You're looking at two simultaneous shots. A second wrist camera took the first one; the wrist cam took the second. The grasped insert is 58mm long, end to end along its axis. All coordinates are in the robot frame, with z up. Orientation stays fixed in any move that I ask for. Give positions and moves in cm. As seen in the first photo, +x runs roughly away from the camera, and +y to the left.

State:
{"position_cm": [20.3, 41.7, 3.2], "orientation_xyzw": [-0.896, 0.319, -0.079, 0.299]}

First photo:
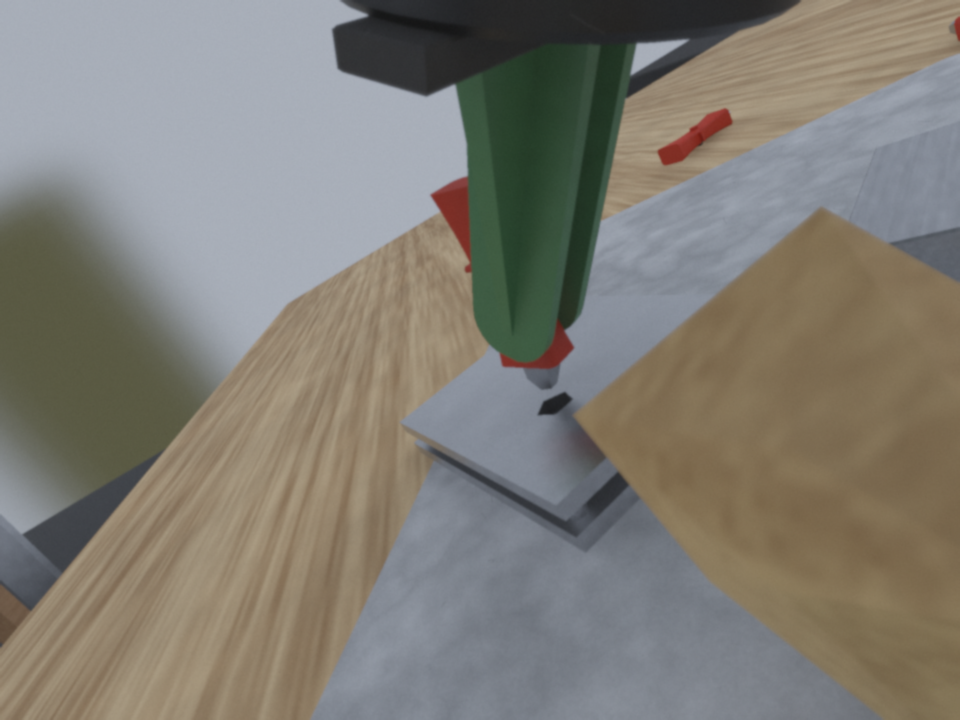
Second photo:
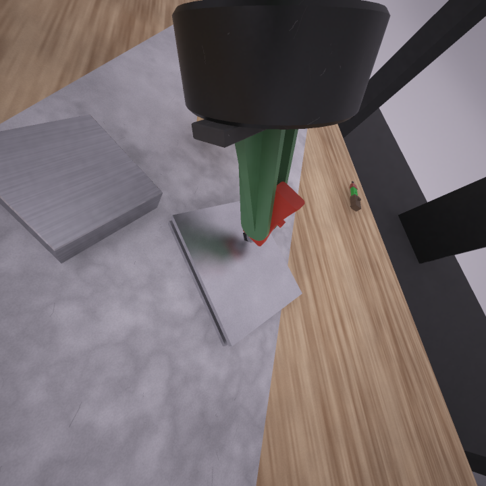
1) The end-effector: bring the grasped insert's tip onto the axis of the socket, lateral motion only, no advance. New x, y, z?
[19.8, 41.7, 3.2]

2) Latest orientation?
[-0.896, 0.319, -0.079, 0.299]

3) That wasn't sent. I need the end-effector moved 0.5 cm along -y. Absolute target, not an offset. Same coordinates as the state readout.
[20.3, 41.2, 3.2]
